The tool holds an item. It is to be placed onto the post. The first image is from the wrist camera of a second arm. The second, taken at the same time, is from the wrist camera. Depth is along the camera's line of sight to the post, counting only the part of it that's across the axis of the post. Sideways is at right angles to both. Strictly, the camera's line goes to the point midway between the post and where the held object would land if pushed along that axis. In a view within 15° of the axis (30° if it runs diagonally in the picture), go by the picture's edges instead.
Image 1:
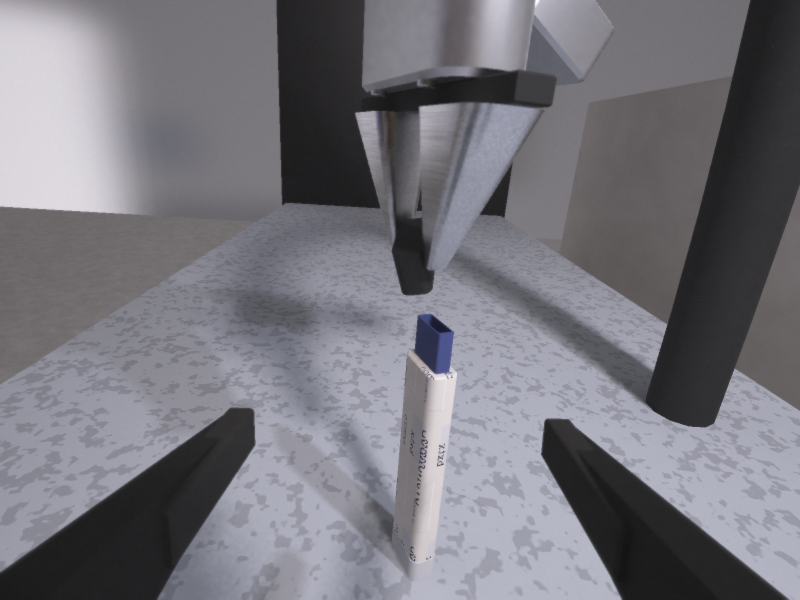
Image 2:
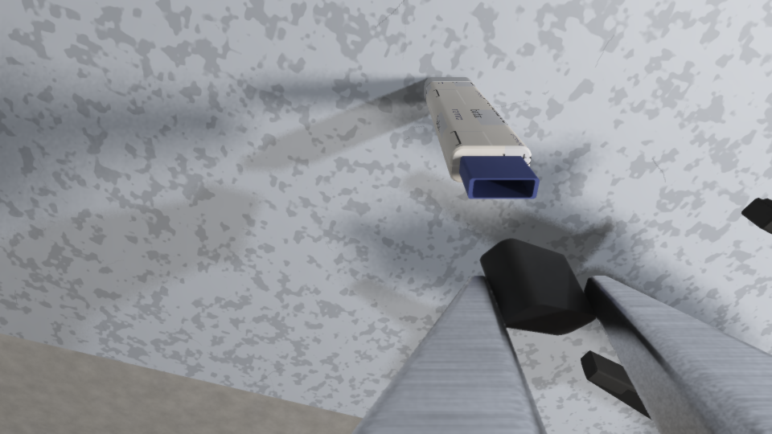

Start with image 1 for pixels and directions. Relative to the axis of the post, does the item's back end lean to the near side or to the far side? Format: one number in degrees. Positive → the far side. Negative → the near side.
-18
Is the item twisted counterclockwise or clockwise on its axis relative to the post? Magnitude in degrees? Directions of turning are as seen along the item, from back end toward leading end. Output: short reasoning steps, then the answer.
Across its leading end, its midline runs from [404, 276] to [434, 274]
Matched to the post, that would run from [406, 281] to [432, 269]
So it's rolled about 32° clockwise
=> Clockwise, 32°
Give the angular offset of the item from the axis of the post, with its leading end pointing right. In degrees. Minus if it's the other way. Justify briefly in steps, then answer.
Leading end at [419, 275]
10 mm back along its center line: [414, 250]
If it were straight, that would be at [422, 246]
The difference has a component of 7.1 px left
At about 3.03 px/mm, that's 7.1 / 3.03 = 2.3 mm
Its back end leans asin(2.3 / 10) = 13° that way, so its leading end points right
=> +13
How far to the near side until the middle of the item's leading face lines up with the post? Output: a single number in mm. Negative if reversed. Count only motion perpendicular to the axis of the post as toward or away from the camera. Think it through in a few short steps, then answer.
Image 1: leading end at [419, 275], post at [435, 323]
Image 2: leading end at [523, 258], post at [503, 188]
Let g be the gap along the axis, d the offset away from image 1's camera, and s the offset to the right in image 1
s ≈ -7.0 mm
In image 1 it looks 15.7 mm out along the axis: 0.92 g + 0.39 d + 0.01 s = 15.7
In image 2 it looks 16.5 mm out along the axis: 0.51 g - 0.76 d - 0.41 s = 16.5
Solving: g = 19.3 mm, d = -5.0 mm
=> -5.0
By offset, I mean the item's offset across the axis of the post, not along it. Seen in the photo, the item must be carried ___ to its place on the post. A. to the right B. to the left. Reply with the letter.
A
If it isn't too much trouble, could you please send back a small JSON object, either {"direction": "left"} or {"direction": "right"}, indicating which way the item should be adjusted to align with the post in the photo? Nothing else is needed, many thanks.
{"direction": "right"}
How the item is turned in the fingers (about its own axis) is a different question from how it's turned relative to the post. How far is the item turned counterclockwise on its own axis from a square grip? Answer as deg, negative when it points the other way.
-34
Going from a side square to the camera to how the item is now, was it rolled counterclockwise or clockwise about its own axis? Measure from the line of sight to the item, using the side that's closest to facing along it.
Clockwise
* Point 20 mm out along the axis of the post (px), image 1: [440, 271]
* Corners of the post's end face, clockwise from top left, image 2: [470, 178], [540, 178], [535, 199], [467, 199]
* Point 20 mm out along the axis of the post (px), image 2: [525, 229]
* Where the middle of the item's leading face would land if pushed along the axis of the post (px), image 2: [502, 216]
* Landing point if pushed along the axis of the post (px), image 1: [415, 327]
